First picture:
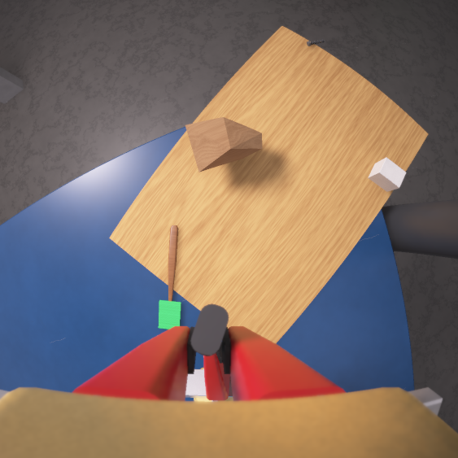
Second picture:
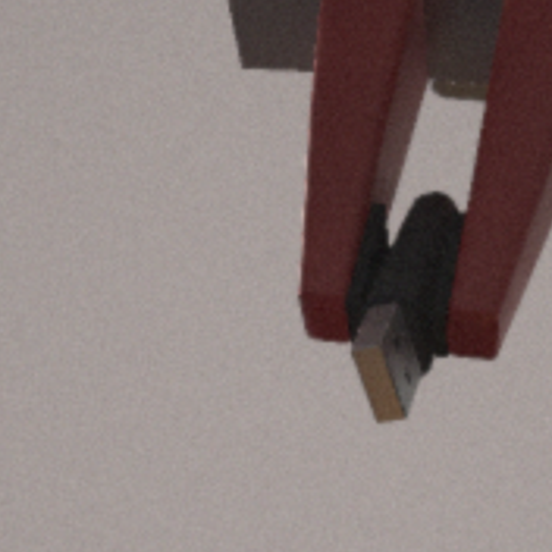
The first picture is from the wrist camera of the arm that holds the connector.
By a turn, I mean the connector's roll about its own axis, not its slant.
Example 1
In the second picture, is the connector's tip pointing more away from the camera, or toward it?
toward
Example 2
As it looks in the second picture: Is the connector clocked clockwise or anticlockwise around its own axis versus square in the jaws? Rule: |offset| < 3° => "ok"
anticlockwise
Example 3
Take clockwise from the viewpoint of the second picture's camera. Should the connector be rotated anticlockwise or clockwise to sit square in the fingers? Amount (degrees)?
18.5° clockwise
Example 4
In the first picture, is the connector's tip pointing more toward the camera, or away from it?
away
